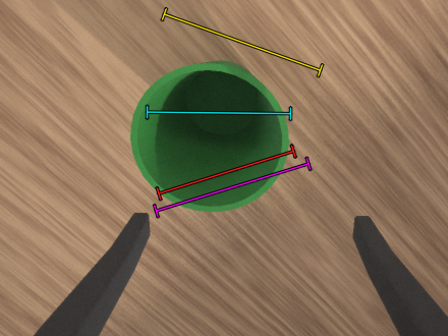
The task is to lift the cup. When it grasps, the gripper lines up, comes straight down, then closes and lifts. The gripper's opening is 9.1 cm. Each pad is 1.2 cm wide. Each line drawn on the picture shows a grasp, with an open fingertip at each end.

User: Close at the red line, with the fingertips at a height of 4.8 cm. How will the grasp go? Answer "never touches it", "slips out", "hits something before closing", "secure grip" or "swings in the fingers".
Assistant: slips out
